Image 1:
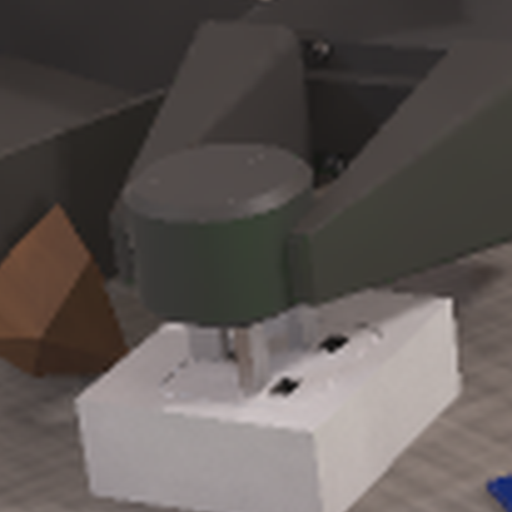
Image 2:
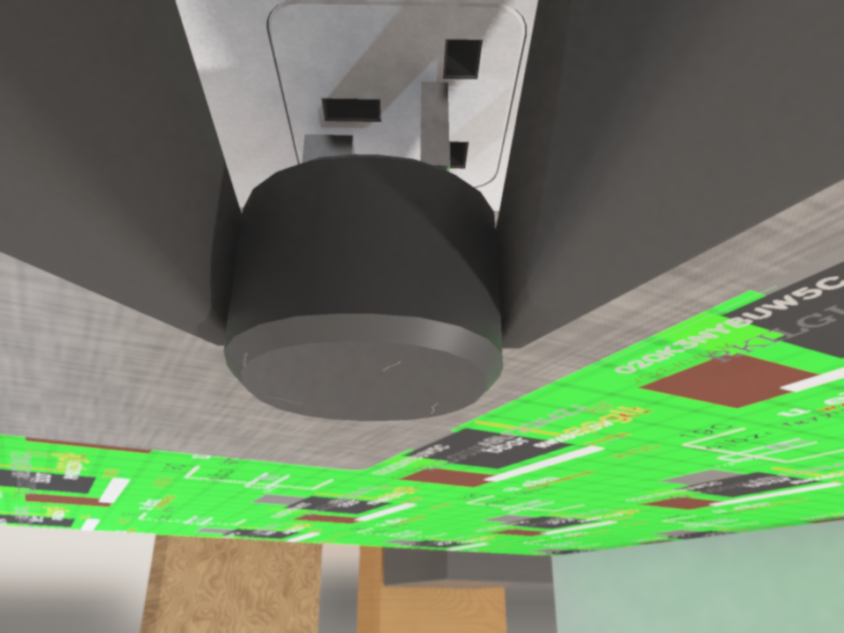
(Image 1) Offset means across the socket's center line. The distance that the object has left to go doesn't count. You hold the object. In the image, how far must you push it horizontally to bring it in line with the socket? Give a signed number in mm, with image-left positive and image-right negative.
-6.2 mm

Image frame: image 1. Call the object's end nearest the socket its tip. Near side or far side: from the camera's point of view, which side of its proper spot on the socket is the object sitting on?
Near side
